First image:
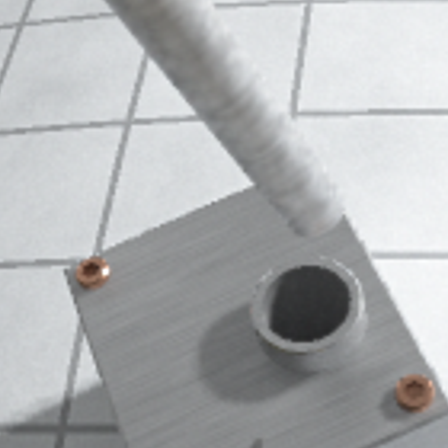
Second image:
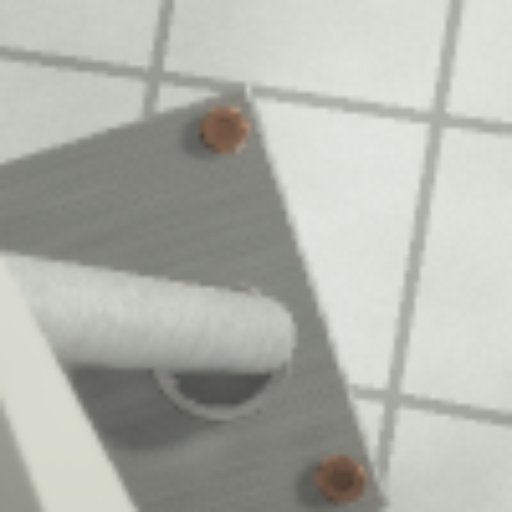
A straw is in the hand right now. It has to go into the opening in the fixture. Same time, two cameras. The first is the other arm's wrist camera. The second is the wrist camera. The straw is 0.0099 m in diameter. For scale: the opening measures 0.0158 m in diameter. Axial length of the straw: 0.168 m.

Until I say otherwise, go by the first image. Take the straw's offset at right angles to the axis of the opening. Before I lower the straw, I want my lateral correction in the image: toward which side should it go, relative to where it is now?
The left.

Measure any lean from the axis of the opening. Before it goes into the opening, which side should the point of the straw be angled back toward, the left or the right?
It should be angled back toward the left.
